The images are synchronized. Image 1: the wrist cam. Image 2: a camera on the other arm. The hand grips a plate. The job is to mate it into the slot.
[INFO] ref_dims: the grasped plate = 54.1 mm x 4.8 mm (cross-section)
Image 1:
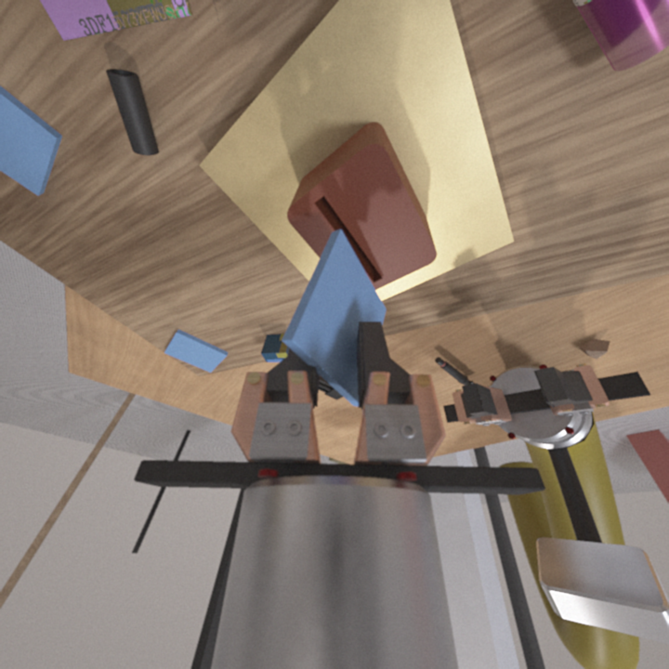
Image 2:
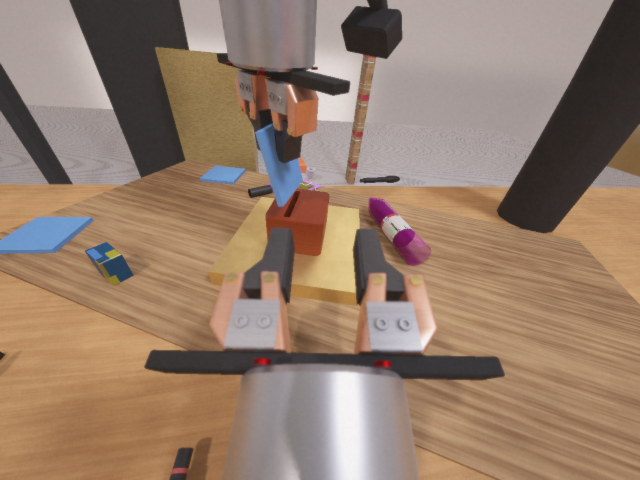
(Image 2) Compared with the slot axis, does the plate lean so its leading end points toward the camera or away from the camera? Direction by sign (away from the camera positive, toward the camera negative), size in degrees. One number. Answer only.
-3
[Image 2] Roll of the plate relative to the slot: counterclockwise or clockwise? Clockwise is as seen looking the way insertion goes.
clockwise
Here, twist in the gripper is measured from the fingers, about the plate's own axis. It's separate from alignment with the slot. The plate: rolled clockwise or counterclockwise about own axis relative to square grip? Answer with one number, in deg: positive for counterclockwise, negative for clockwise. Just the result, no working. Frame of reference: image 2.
30
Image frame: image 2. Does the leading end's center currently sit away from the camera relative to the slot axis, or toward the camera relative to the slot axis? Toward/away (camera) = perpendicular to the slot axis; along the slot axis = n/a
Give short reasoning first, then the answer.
Image 2: leading end at (291,192), slot at (292,202)
Image 1: leading end at (362,275), slot at (351,244)
Let g be the gap along the axis, d the offset away from image 2's camera, and s the offset to the right in image 2
s ≈ -1.1 mm
In image 2 it looks 9.3 mm out along the axis: 0.88 g + 0.48 d = 9.3
In image 1 it looks 14.1 mm out along the axis: 0.51 g - 0.55 d - 0.66 s = 14.1
Solving: g = 15.8 mm, d = -9.6 mm
Answer: toward
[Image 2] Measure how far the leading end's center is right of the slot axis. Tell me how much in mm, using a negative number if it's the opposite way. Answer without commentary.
-1.1
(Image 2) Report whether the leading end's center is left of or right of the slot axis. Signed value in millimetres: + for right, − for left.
-1.1
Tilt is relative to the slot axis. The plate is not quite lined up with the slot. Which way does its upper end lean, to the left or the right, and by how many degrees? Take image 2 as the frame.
To the left, 14°
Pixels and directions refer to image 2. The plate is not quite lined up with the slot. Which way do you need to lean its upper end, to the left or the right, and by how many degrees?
To the right, 14°
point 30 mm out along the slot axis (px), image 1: (348,280)
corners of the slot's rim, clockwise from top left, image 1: (314,203), (323,196), (382,278), (373,282)
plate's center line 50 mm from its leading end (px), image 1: (334,360)
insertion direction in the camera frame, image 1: [0.09, -0.76, 0.65]
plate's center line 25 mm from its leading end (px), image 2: (284,165)
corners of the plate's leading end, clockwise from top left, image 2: (298,180), (302,180), (283,206), (278,206)
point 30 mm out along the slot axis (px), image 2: (293,173)
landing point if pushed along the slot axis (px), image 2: (291,207)
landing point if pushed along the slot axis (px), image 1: (363,257)
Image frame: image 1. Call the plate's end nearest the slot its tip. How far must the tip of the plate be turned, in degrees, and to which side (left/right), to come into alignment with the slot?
12 degrees, left
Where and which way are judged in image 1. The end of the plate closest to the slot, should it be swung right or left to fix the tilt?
It should be swung left.
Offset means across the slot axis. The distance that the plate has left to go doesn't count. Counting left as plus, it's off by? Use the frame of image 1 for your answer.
-6.3 mm
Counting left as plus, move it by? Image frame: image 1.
6.3 mm
